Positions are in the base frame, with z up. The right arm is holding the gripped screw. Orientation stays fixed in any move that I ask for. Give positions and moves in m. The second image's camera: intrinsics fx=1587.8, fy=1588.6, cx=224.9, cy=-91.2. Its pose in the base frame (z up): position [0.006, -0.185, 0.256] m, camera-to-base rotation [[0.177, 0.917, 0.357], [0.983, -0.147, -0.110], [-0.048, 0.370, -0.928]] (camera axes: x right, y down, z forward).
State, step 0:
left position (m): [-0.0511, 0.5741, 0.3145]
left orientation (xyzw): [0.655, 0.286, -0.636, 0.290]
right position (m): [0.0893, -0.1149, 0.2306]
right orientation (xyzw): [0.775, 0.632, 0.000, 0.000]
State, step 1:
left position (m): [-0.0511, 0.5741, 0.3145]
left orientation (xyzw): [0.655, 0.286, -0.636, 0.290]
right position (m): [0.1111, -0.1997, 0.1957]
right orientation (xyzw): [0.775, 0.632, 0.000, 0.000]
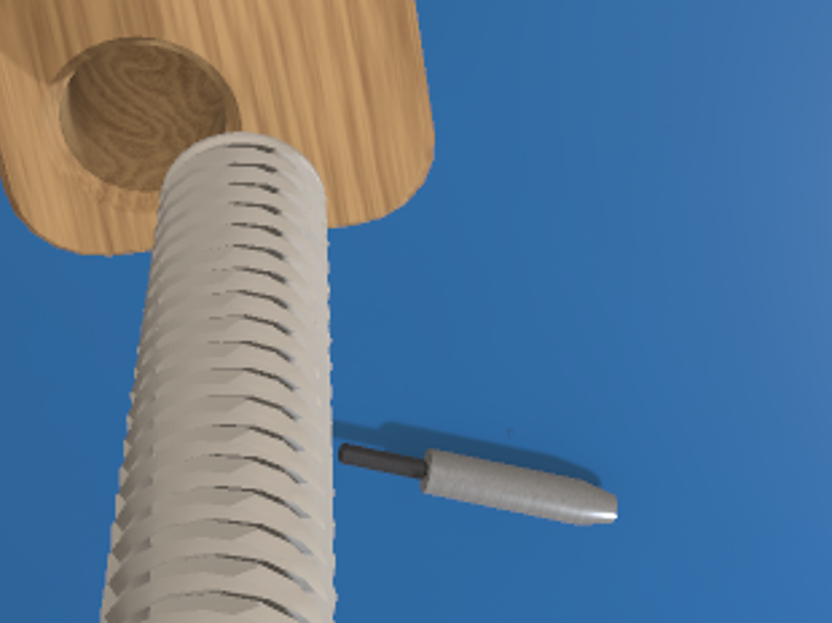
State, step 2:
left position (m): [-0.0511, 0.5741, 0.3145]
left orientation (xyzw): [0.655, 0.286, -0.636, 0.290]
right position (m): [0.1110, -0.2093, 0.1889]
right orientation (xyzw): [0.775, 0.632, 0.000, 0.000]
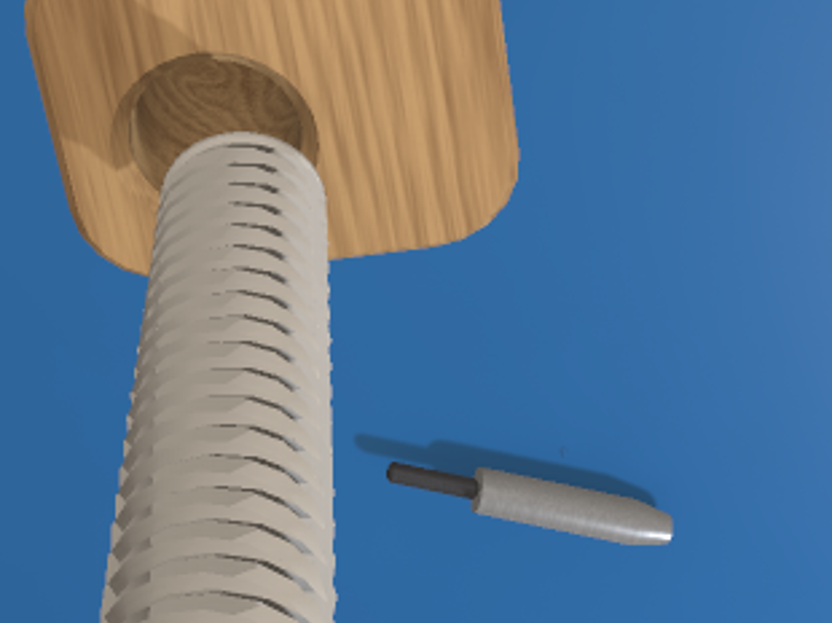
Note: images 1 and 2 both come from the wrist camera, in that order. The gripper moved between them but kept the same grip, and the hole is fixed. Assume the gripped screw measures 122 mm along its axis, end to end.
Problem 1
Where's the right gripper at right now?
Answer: [0.1110, -0.2093, 0.1889]

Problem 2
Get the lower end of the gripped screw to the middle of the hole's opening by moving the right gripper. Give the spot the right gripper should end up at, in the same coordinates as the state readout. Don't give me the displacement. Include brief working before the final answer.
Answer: Now at [0.1110, -0.2093, 0.1889]
Move by [-0.0040, -0.0030, -0.0059]
x: 0.1110 - 0.0040 = 0.1070
y: -0.2093 - 0.0030 = -0.2123
z: 0.1889 - 0.0059 = 0.1830
Final answer: [0.1070, -0.2123, 0.1830]

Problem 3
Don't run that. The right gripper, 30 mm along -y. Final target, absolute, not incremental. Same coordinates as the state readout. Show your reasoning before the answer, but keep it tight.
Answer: Now at [0.1110, -0.2093, 0.1889]
Move by [0.0000, -0.0300, 0.0000]
x: 0.1110 + 0.0000 = 0.1110
y: -0.2093 - 0.0300 = -0.2393
z: 0.1889 + 0.0000 = 0.1889
Final answer: [0.1110, -0.2393, 0.1889]
